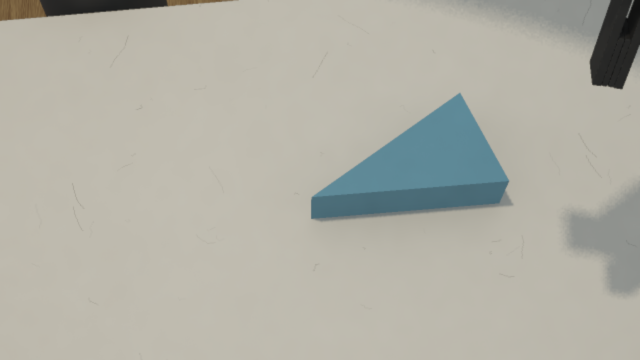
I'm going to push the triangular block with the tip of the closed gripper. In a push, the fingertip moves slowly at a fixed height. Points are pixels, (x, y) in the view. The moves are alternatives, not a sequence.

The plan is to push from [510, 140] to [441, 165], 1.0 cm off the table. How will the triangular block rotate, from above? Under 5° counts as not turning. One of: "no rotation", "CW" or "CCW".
no rotation

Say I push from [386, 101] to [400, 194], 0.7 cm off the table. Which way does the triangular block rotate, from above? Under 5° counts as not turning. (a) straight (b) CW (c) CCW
c

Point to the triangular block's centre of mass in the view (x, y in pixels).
[424, 167]
